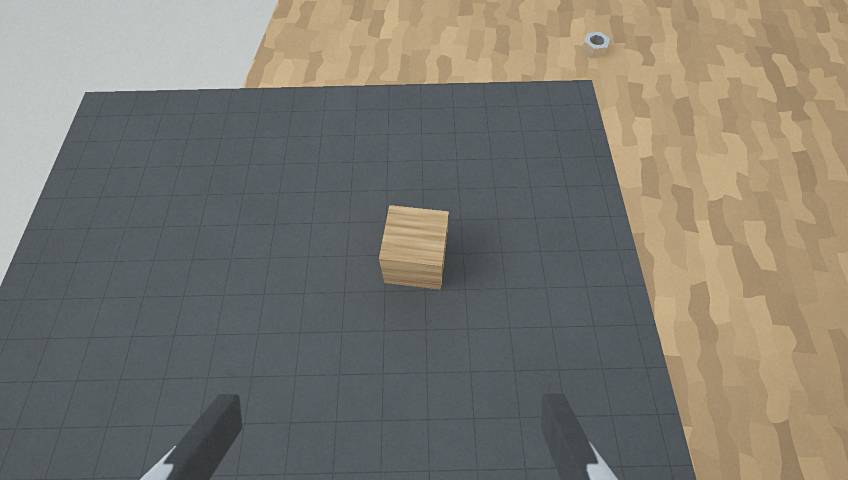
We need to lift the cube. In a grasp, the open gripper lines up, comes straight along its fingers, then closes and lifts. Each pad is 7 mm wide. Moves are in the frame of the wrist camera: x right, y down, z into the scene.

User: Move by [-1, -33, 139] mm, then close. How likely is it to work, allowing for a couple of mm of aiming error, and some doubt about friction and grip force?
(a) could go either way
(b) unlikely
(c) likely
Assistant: b

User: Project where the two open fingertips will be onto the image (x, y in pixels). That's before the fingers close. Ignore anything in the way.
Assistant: [338, 259] and [475, 258]
